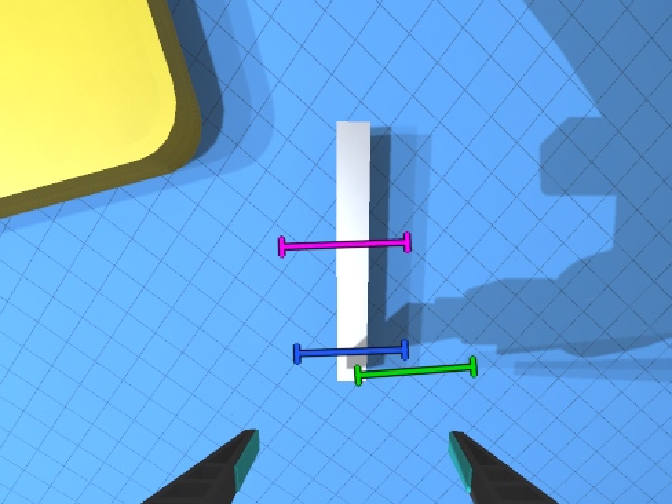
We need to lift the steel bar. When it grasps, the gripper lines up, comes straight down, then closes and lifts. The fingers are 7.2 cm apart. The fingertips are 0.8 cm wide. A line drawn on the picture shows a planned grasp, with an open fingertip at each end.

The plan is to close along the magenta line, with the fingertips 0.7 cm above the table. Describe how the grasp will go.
It's held firmly, and lifts cleanly.
